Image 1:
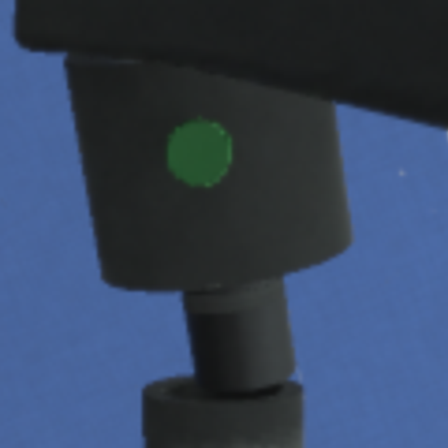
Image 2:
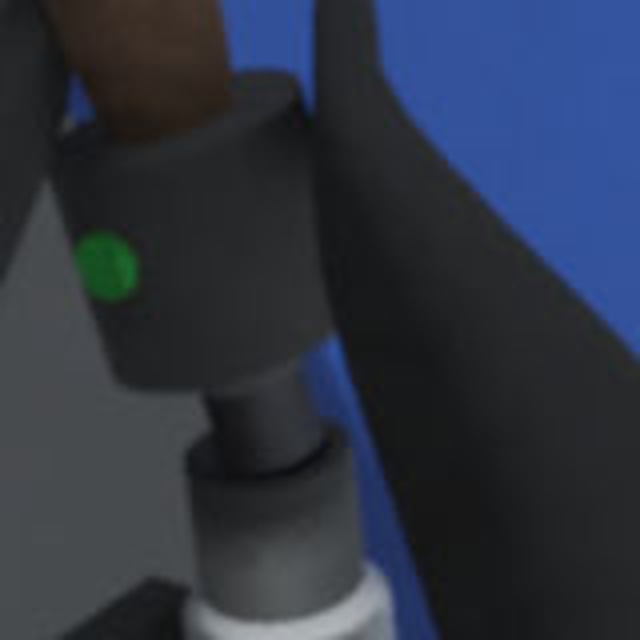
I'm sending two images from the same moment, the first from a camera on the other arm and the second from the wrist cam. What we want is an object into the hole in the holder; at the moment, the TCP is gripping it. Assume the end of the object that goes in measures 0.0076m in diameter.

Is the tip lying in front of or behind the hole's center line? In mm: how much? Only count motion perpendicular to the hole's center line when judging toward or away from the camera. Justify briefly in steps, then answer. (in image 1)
Image 1: tip at (246, 376), hole at (222, 388)
Image 2: tip at (273, 447), hole at (266, 449)
Let g be the gap along the axis, d the offset away from image 1's camera, and s the offset to the right in image 1
s ≈ 1.8 mm
In image 1 it looks 0.9 mm out along the axis: 0.98 g + 0.2 d = 0.9
In image 2 it looks 0.5 mm across the axis (right is positive): 0.64 d + 0.77 s = 0.5
Solving: g = 1.2 mm, d = -1.4 mm
=> In front, 1.4 mm
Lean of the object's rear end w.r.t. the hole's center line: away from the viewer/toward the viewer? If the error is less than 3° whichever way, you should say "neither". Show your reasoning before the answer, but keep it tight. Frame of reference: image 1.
If it were straight, the object would be seen about 79° from end-on
It's seen about 74° from end-on
Its rear end leans 79 - 74 = 5° toward the viewer, so its tip points away from the viewer
=> Toward
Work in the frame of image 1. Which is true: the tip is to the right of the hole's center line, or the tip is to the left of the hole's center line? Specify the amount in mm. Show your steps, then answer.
Tip at (246, 376), hole at (222, 388)
Gap along the axis ≈ 1.2 mm
Pushed straight in, it lands at (246, 391)
Its miss has a component of 23.8 px to the right
Scale that way ≈ 13.41 px/mm
Offset = 23.8 / 13.41 = 1.8 mm
=> Right, 1.8 mm
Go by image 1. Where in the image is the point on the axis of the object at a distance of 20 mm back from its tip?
(204, 111)
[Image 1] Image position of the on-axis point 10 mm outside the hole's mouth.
(221, 256)
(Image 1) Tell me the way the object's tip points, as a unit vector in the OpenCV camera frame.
[0.14, 0.95, 0.28]
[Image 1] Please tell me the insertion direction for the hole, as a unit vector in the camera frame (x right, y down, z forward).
[0.00, 0.98, 0.20]
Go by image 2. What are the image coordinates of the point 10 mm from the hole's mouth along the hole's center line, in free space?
(250, 319)
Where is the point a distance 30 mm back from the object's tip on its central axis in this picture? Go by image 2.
(151, 53)
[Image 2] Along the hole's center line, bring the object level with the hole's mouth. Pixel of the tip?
(275, 462)
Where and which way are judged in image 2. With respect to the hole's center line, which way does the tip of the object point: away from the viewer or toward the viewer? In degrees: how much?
Toward, 1°
